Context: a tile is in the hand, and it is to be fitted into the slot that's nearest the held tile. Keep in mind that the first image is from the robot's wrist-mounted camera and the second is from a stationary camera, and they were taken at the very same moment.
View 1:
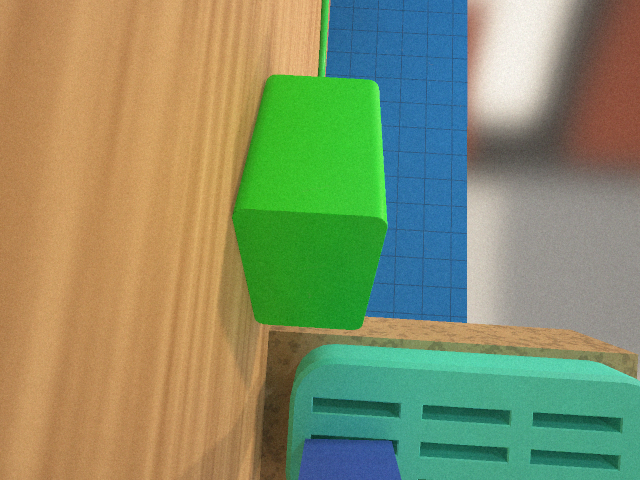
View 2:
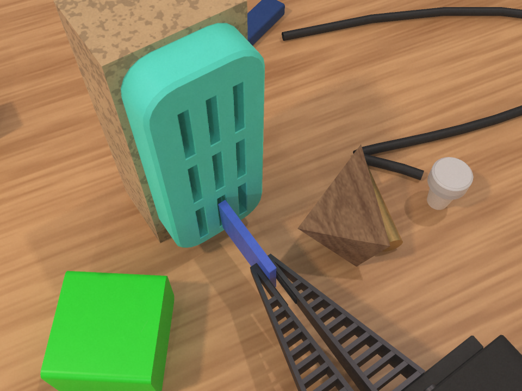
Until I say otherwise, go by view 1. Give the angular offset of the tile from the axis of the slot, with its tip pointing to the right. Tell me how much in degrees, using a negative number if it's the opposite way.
2

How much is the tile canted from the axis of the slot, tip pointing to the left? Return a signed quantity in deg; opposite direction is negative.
-2

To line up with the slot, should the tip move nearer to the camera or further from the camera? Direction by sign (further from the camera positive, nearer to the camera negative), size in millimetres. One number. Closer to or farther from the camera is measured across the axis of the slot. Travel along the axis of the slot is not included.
0

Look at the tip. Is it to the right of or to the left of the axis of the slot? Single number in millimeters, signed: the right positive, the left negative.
-2

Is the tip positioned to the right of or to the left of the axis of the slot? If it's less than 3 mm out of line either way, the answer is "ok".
ok

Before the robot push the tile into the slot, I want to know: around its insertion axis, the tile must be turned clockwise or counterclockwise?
Clockwise

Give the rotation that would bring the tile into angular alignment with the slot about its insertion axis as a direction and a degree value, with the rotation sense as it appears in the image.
clockwise 4 deg

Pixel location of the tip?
(348, 445)

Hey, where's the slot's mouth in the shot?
(353, 445)

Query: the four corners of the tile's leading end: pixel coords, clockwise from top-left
(305, 438), (391, 440), (391, 453), (305, 451)

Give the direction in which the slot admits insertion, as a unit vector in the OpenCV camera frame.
[0.01, 0.00, 1.00]

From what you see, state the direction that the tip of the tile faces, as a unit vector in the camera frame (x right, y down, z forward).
[0.05, 0.00, 1.00]

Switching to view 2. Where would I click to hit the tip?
(223, 214)

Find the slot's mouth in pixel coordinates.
(222, 211)

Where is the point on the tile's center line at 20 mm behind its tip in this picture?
(250, 249)

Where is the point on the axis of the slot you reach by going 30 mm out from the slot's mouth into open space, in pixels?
(262, 264)

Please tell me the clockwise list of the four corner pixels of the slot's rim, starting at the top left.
(217, 199), (225, 194), (227, 222), (220, 226)

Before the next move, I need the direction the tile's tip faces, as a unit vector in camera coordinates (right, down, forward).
[-0.57, -0.72, 0.39]

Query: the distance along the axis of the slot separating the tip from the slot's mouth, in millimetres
1

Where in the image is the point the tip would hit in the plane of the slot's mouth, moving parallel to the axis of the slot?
(223, 213)

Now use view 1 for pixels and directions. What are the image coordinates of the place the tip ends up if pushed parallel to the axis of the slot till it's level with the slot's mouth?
(347, 444)
